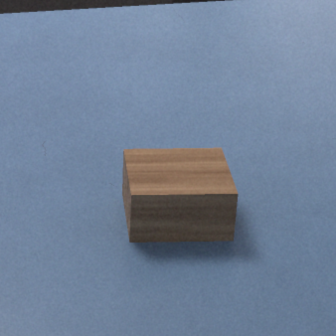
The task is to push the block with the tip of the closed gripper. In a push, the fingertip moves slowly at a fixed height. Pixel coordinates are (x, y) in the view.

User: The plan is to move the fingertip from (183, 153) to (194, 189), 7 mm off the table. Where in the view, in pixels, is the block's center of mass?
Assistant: (177, 193)

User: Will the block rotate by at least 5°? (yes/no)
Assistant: yes
